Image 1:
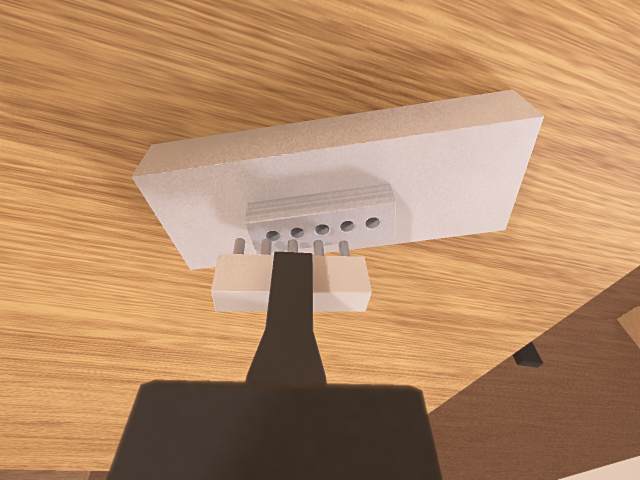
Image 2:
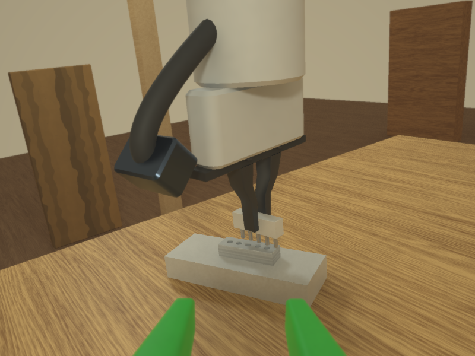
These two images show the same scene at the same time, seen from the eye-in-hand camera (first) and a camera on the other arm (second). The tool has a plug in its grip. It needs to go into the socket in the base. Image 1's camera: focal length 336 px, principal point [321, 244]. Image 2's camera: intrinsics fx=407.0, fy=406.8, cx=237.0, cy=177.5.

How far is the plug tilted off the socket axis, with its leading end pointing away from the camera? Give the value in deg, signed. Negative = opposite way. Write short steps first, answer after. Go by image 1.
If it were straight, the plug would be seen about 45° from end-on
It's seen about 45° from end-on
Its tail end leans 45 - 45 = 0°
Final answer: 0
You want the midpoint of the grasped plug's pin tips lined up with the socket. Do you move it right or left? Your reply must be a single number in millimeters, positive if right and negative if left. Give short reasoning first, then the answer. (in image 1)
Leading end at [292, 242], socket at [322, 230]
Gap along the axis ≈ 3.7 mm
Pushed straight in, it lands at [292, 234]
Its miss has a component of 29.6 px left
Scale that way ≈ 3.15 px/mm
Offset = 29.6 / 3.15 = 9.4 mm
Final answer: +9.4
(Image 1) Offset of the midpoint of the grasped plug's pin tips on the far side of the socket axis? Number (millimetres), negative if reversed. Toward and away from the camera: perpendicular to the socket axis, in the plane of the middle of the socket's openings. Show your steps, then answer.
Image 1: leading end at [292, 242], socket at [322, 230]
Image 2: leading end at [259, 241], socket at [248, 244]
Let g be the gap along the axis, d the offset away from image 1's camera, and s the offset to the right in image 1
s ≈ -9.4 mm
In image 1 it looks 3.1 mm out along the axis: 0.68 g + 0.73 d + 0.05 s = 3.1
In image 2 it looks 8.3 mm across the axis (right is positive): 0.61 d - 0.79 s = 8.3
Solving: g = 3.7 mm, d = 1.4 mm
Final answer: +1.4
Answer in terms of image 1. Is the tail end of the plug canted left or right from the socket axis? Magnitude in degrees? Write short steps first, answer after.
Leading end at [292, 242]
10 mm back along its center line: [292, 267]
If it were straight, that would be at [292, 266]
The difference has a component of 0.7 px right
At about 3.45 px/mm, that's 0.7 / 3.45 = 0.2 mm
Its tail end leans asin(0.2 / 10) = 1° that way, so its leading end points left
Final answer: Right, 1°
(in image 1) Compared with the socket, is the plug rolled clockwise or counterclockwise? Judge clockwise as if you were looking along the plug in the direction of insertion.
Clockwise
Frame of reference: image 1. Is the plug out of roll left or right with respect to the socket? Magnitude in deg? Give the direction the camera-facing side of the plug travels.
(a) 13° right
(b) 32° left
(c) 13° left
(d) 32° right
a
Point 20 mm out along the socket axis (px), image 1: [325, 279]
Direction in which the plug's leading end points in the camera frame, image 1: [-0.06, -0.71, 0.70]
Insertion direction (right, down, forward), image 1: [-0.04, -0.70, 0.71]
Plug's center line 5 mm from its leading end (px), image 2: [258, 235]
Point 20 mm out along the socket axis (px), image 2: [246, 220]
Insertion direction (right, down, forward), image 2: [0.09, 0.95, 0.31]
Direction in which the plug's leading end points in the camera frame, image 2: [0.10, 0.95, 0.29]
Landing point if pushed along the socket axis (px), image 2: [259, 246]
